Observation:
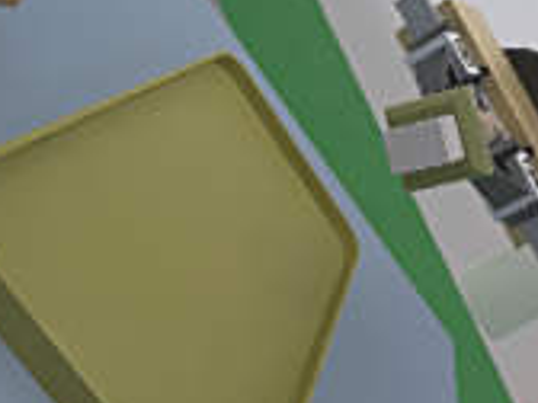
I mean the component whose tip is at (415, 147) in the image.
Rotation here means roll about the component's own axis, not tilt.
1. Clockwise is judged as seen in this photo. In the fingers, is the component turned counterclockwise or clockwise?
clockwise

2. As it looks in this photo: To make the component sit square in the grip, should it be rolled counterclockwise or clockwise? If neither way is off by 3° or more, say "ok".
counterclockwise
